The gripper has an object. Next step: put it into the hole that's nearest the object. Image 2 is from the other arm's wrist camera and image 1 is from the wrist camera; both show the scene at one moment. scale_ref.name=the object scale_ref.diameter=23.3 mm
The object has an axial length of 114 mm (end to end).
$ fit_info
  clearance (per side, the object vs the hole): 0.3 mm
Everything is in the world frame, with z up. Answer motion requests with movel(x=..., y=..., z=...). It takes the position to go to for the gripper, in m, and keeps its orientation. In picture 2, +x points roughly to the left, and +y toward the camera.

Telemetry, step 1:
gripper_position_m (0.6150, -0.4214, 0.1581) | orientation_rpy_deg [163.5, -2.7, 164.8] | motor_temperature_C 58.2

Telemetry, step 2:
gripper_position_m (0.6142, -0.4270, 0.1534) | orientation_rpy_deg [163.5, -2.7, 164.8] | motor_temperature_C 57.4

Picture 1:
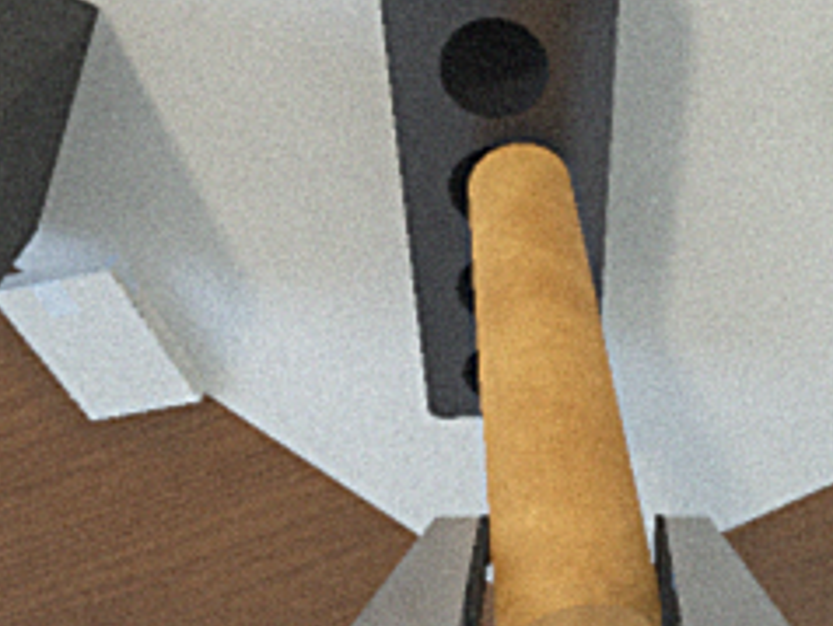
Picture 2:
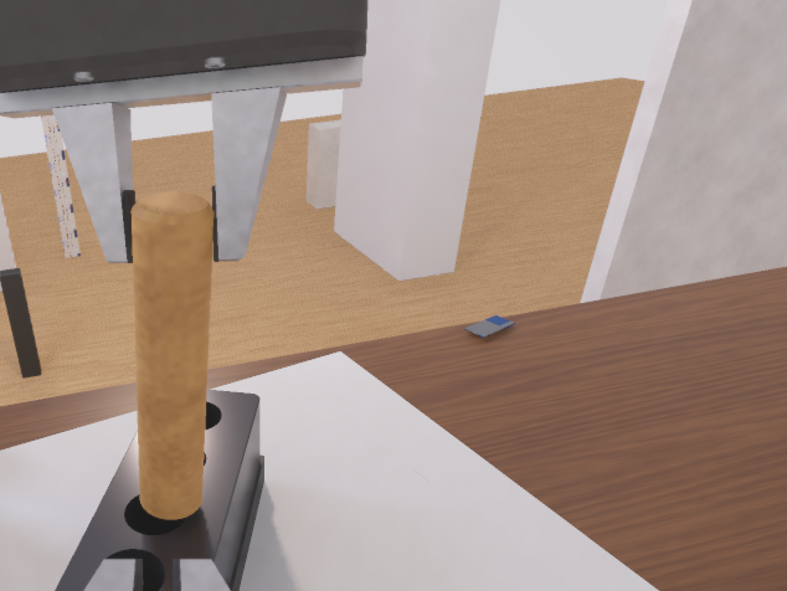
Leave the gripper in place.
movel(x=0.6142, y=-0.4270, z=0.1534)
